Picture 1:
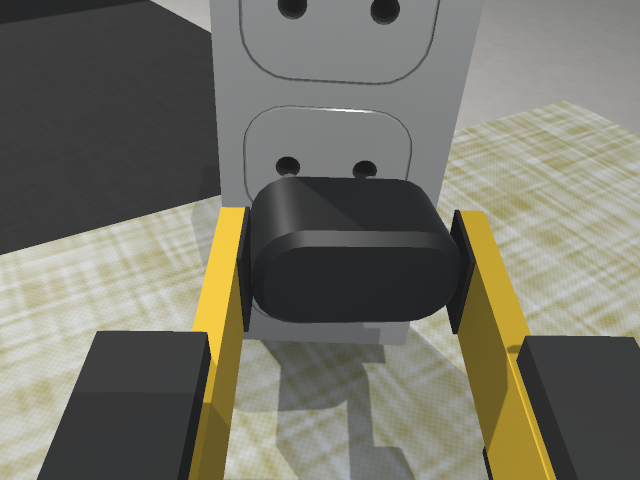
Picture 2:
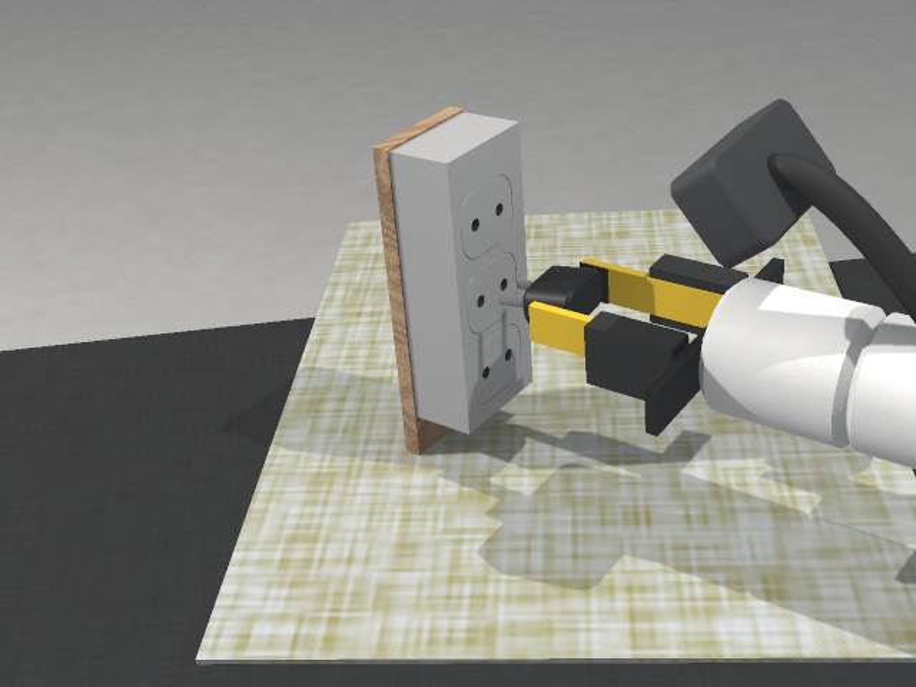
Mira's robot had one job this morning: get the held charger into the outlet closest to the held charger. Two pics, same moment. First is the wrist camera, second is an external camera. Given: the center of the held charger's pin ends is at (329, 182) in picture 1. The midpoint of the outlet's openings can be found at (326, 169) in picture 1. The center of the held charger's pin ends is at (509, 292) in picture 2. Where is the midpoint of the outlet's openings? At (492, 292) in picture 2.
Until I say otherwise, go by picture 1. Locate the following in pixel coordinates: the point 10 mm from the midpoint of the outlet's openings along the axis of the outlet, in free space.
(326, 191)

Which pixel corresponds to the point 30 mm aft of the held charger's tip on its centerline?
(351, 256)

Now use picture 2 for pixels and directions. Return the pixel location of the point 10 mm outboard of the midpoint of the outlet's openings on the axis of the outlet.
(510, 297)

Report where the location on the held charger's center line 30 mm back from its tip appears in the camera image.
(568, 297)

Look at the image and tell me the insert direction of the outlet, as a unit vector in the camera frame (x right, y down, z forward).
[-0.81, -0.24, 0.54]

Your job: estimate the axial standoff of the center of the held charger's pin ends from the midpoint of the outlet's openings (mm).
9 mm

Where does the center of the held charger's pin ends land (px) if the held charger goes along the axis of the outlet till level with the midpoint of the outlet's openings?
(493, 288)

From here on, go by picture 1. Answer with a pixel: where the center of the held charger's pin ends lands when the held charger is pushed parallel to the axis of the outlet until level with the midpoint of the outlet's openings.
(329, 161)

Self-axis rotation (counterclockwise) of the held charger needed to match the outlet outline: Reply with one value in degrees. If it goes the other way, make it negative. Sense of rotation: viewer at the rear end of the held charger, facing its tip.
2

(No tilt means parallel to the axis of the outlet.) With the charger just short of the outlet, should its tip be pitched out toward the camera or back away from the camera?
Out toward the camera

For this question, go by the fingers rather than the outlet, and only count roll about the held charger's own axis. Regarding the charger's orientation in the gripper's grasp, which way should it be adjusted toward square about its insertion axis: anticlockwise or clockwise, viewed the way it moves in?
Anticlockwise

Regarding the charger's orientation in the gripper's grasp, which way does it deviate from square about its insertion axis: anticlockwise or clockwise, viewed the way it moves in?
Clockwise

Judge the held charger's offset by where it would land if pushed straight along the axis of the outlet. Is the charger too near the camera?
Yes

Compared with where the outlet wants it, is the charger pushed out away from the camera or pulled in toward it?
Pulled in

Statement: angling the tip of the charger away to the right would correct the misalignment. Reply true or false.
true
